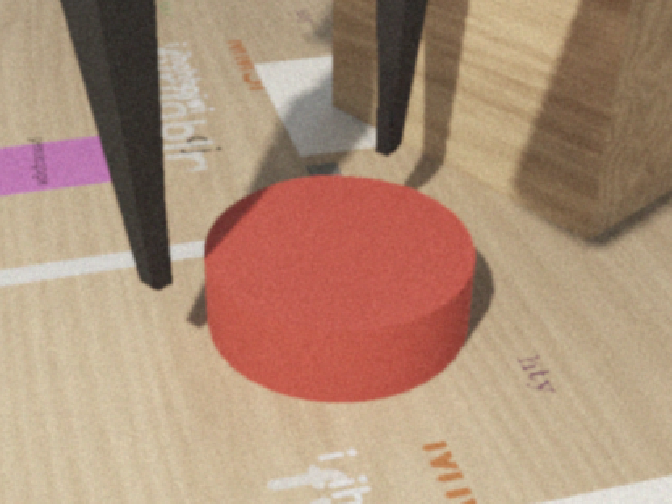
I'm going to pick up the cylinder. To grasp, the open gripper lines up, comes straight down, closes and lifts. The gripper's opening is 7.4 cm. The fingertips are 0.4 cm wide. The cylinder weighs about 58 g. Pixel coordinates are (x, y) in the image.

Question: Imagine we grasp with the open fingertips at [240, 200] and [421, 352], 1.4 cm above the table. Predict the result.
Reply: It's held firmly, and lifts cleanly.
